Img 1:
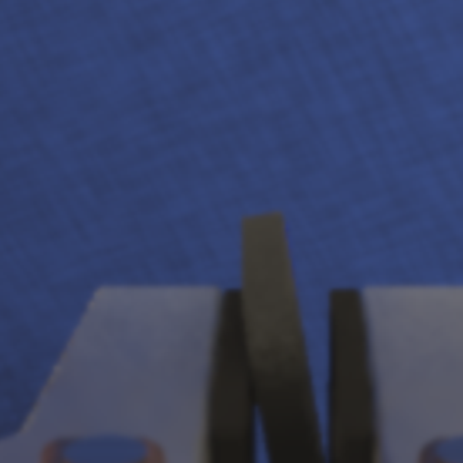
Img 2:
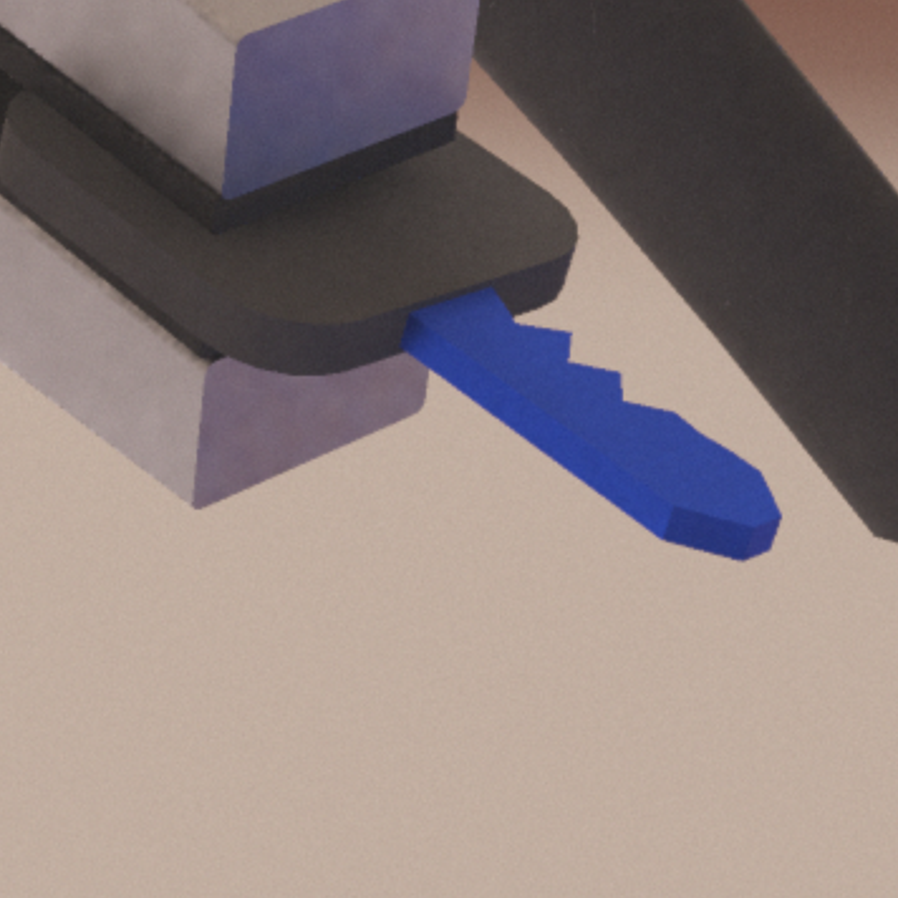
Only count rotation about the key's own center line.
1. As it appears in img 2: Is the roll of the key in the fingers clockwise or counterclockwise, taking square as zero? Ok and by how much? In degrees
9.1° clockwise
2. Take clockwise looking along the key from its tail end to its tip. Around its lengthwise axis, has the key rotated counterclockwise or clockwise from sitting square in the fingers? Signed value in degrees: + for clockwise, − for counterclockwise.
-9.1
